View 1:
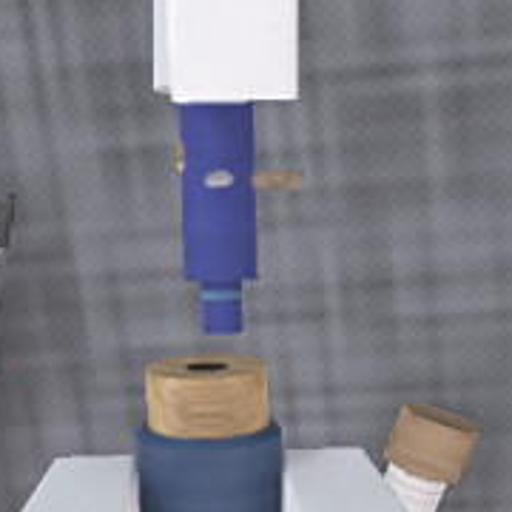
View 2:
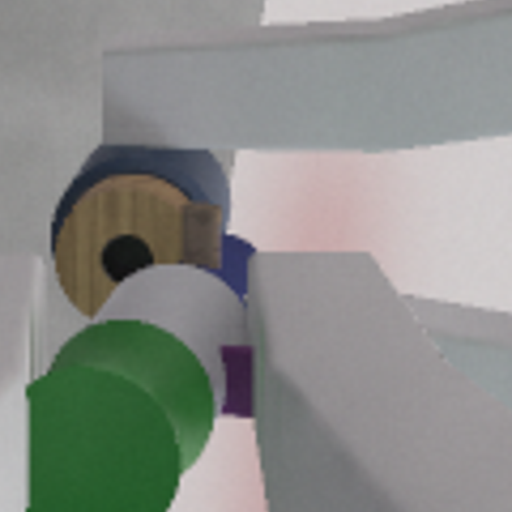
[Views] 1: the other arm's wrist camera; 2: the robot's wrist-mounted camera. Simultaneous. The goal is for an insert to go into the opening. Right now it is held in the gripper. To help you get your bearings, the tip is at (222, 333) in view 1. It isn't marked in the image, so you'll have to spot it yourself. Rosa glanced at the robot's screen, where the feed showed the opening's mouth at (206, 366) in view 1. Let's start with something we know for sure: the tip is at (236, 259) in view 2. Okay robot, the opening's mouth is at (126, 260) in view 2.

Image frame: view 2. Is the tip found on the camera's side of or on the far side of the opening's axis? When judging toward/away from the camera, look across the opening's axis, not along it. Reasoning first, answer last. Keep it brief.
View 2: tip at (236, 259), opening at (126, 260)
View 1: tip at (222, 333), opening at (206, 366)
Let g be the gap along the axis, d the offset away from view 2's camera, and s the offset to the right in view 2
s ≈ 9.5 mm
In view 2 it looks -4.0 mm out along the axis: 0.28 g + 0.96 d - 0.08 s = -4.0
In view 1 it looks 3.4 mm out along the axis: 0.98 g + 0.07 d - 0.2 s = 3.4
Solving: g = 5.8 mm, d = -5.1 mm
=> Camera's side

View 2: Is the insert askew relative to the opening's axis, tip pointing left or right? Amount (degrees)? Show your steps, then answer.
Tip at (236, 259)
50 mm back along its center line: (94, 449)
If it were straight, that would be at (188, 454)
The difference has a component of 89.3 px left
At about 15.04 px/mm, that's 89.3 / 15.04 = 5.9 mm
Its rear end leans asin(5.9 / 50) = 7° that way, so its tip points right
=> 7° right

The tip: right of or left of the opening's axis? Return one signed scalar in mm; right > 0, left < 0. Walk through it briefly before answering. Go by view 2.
Tip at (236, 259), opening at (126, 260)
Gap along the axis ≈ 5.8 mm
Pushed straight in, it lands at (240, 243)
Its miss has a component of 101.6 px right
Scale that way ≈ 10.73 px/mm
Offset = 101.6 / 10.73 = 9.5 mm
=> 9.5

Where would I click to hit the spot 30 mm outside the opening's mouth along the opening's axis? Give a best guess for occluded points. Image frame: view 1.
(198, 93)

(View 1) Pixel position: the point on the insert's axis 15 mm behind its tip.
(218, 187)

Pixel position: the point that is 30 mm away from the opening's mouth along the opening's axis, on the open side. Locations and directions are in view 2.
(82, 357)

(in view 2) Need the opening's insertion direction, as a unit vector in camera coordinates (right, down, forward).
[0.07, -0.18, 0.98]

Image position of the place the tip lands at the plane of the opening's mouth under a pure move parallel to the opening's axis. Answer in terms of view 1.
(224, 387)
